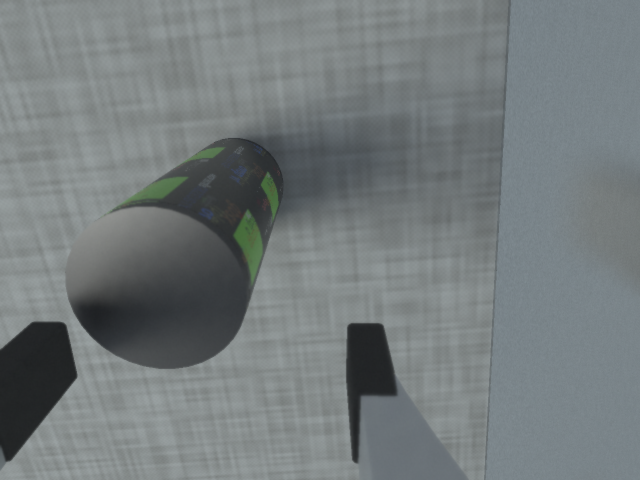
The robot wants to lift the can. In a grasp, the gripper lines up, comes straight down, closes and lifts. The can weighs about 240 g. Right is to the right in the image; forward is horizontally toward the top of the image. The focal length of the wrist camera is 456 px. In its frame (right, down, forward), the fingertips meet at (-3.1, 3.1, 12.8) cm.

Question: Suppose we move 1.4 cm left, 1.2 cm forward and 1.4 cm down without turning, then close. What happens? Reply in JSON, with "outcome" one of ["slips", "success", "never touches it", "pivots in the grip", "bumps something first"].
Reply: {"outcome": "success"}

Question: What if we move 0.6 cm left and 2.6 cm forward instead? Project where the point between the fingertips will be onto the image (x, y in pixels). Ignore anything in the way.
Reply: (178, 266)

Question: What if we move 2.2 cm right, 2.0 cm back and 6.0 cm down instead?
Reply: (299, 308)

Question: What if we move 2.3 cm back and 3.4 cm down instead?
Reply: (236, 351)

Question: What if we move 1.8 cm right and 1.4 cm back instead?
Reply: (275, 392)
